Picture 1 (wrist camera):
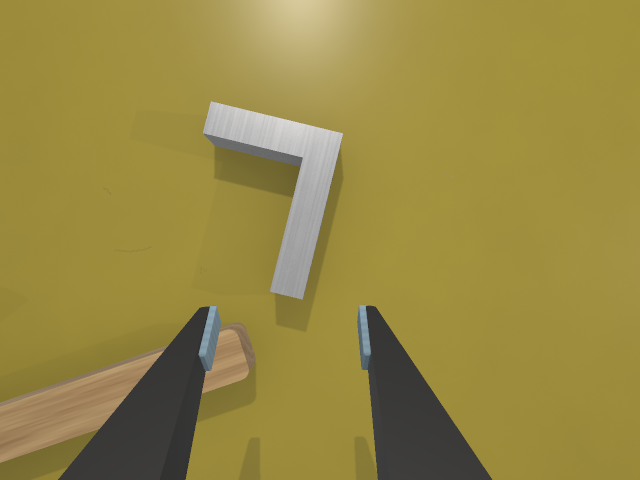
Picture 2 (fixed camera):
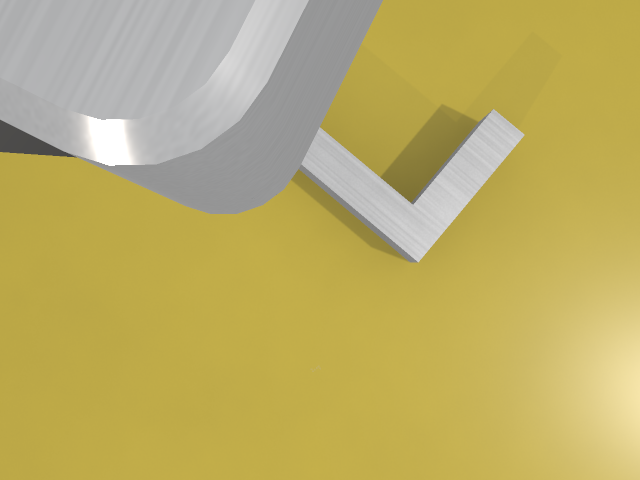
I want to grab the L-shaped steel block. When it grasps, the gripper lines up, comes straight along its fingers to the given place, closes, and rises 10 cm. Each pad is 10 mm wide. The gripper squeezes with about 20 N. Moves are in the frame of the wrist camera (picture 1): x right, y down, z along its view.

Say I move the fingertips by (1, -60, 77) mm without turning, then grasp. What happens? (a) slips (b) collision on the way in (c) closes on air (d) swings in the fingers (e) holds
e
